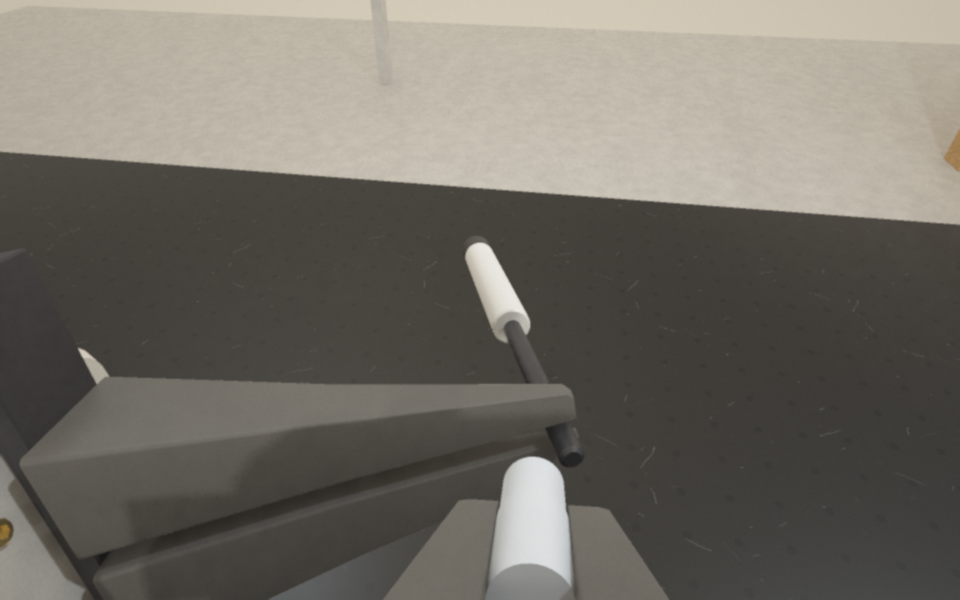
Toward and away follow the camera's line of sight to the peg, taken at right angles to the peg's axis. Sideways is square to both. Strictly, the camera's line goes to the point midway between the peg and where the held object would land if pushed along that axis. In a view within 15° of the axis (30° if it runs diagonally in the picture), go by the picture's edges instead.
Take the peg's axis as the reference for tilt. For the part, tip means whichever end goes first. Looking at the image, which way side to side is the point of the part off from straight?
Right
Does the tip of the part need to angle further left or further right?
Further left
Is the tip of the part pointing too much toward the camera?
No
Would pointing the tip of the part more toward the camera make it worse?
No
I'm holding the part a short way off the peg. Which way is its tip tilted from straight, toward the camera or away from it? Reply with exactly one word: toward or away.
away
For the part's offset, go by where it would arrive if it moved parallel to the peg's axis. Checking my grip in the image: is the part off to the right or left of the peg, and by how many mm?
Left, 9.3 mm
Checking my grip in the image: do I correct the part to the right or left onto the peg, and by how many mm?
Right, 9.3 mm
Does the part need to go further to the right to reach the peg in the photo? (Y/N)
Y
